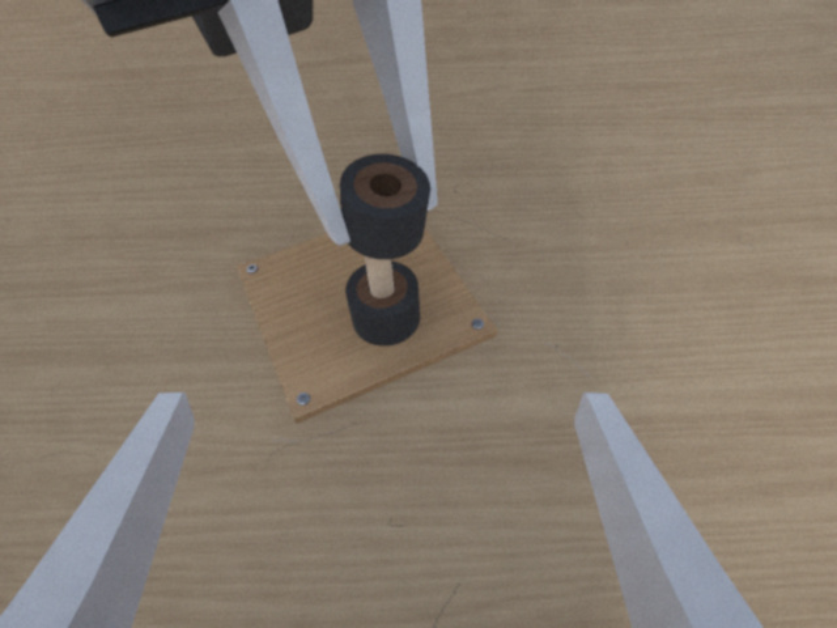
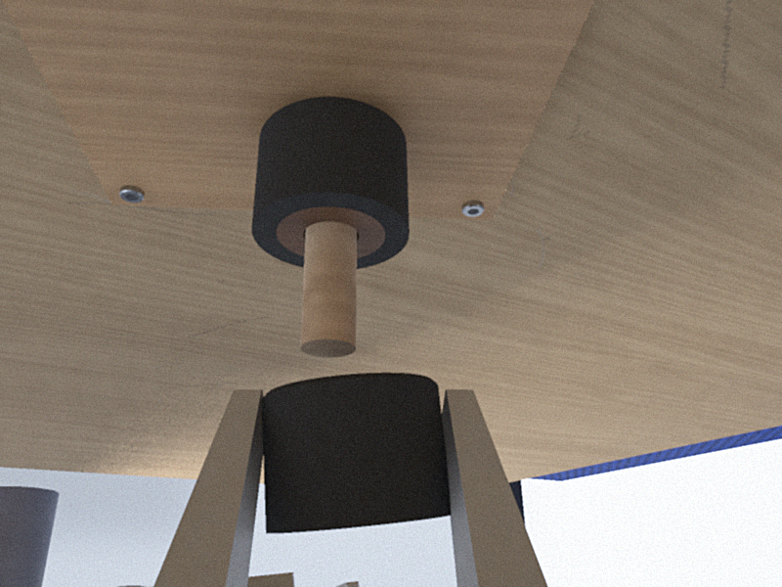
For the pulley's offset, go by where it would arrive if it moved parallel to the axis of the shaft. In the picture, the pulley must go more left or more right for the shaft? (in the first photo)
More left

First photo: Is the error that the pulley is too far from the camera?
Yes

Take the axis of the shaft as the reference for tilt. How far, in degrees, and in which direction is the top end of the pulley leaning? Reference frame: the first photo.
7° to the right

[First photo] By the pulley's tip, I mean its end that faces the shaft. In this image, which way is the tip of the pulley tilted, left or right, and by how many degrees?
Left, 7 degrees

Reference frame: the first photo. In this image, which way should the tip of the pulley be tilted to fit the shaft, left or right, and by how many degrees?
Right, 7 degrees

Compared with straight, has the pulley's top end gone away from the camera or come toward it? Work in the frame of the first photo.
Toward

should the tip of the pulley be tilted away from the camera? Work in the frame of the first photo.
no

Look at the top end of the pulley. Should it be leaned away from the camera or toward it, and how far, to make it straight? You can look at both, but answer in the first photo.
Away from the camera, 5 degrees
